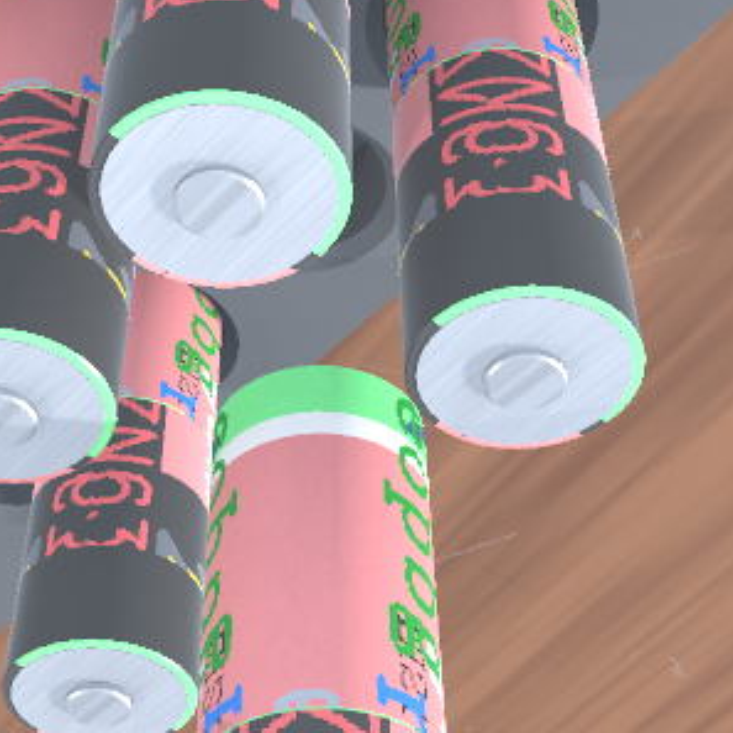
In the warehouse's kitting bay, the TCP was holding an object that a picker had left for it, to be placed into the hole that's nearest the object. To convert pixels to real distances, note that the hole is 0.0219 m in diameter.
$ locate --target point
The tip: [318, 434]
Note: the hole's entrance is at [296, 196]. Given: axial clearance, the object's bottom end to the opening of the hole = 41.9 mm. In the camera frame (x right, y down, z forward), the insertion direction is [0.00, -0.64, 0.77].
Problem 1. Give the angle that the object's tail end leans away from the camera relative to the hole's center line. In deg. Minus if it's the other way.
-1

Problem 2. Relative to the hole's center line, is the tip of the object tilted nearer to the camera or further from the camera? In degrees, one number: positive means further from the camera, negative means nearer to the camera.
1

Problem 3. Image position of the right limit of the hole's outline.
[387, 197]

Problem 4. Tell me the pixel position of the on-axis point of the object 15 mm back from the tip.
[319, 559]

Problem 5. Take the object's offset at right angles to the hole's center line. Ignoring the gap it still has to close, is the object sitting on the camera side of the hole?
Yes

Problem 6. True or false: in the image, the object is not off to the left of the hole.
True

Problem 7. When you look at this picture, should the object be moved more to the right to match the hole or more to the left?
left

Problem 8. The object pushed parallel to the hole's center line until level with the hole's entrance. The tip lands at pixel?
[319, 160]

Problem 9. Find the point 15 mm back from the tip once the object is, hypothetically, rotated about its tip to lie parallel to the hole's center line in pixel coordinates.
[318, 560]

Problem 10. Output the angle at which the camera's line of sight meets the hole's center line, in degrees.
42

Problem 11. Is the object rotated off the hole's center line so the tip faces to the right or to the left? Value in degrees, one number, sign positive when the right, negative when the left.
0

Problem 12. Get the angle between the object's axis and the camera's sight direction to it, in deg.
50
